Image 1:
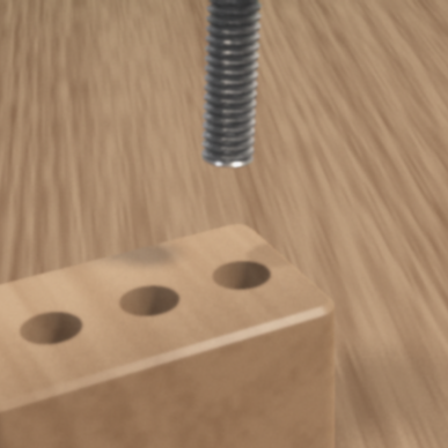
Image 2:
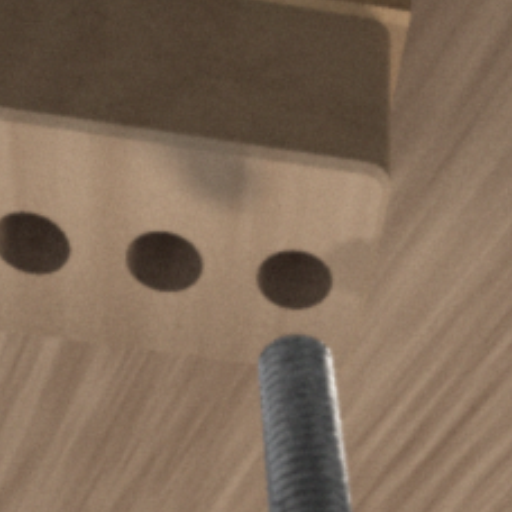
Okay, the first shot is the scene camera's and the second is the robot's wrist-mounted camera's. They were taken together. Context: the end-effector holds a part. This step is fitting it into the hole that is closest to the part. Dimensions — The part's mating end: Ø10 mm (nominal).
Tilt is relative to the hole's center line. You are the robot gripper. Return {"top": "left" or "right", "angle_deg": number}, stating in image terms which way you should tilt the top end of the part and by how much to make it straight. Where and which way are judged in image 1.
{"top": "left", "angle_deg": 5}
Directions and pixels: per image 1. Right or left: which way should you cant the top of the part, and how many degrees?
Left, 5 degrees
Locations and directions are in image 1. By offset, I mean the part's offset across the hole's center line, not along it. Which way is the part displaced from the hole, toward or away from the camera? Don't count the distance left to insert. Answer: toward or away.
away
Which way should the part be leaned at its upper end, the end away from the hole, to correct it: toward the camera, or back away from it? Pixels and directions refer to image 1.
Toward the camera
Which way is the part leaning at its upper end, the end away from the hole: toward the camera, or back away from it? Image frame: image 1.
Back away from it
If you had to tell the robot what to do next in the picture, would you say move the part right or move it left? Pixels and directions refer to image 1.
I'd say move it right.
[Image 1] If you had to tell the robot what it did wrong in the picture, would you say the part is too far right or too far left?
I'd say it's too far left.
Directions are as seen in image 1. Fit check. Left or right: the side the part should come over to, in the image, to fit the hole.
Right
